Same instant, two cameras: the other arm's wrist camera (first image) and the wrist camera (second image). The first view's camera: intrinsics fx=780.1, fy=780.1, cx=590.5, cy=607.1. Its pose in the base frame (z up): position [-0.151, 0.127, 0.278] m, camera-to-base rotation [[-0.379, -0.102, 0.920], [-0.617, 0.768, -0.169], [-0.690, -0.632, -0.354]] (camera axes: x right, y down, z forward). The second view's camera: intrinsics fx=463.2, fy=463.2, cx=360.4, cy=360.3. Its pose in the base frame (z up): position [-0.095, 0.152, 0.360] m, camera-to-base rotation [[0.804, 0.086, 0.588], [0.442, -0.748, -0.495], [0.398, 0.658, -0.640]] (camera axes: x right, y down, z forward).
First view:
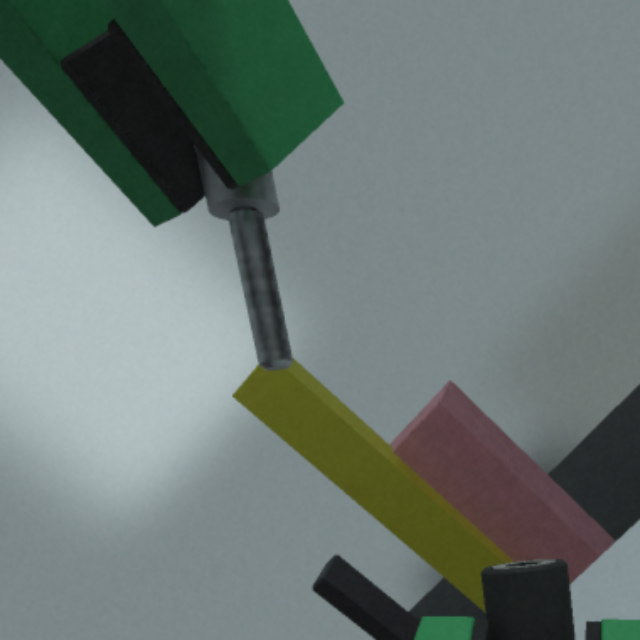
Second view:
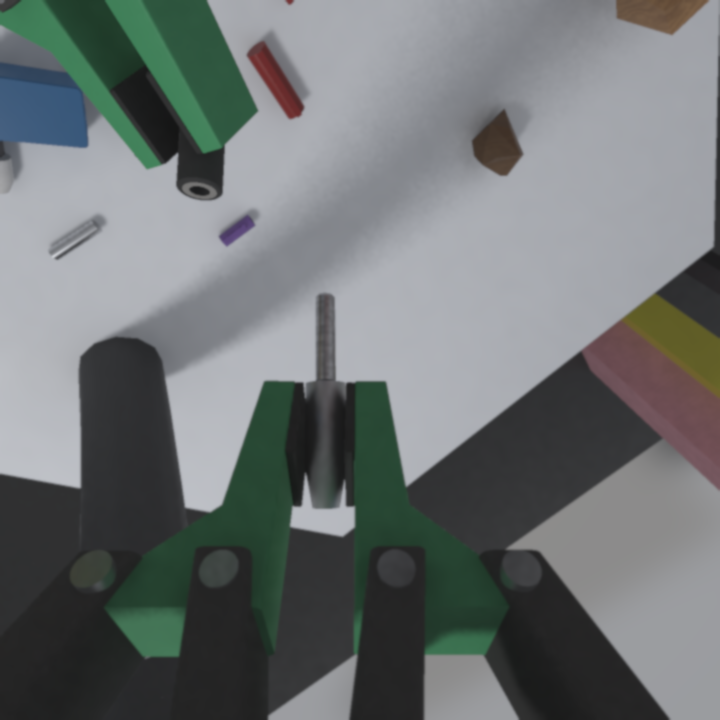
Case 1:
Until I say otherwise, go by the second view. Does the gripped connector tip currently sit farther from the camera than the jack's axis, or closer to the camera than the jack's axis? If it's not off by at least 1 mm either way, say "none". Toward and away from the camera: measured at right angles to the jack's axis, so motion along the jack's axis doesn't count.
closer

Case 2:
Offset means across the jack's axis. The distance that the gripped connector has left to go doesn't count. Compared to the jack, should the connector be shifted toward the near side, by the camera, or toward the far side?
Toward the far side, 12.9 mm.

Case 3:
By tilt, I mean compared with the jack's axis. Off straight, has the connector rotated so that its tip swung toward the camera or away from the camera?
Away from the camera

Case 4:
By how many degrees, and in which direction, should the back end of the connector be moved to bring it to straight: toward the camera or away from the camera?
3°, away from the camera

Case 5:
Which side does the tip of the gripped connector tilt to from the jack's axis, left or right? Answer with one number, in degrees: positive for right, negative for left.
-1
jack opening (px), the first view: x=524, y=564
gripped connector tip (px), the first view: x=277, y=368
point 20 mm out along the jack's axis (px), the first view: x=503, y=384
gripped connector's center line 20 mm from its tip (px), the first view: x=240, y=192
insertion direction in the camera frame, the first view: [0.10, 0.98, 0.15]
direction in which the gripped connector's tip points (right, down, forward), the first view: [0.14, 0.97, 0.18]
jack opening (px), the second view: x=199, y=190
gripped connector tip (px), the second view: x=325, y=294
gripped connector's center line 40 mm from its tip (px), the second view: x=326, y=501
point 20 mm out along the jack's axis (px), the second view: x=195, y=277
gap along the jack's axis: 25.9 mm
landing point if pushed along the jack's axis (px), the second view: x=326, y=175
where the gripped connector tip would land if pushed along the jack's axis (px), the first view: x=309, y=578

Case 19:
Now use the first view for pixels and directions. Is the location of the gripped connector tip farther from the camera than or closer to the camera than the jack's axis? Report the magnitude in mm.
farther, 15.6 mm

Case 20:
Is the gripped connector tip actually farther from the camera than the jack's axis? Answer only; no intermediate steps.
yes
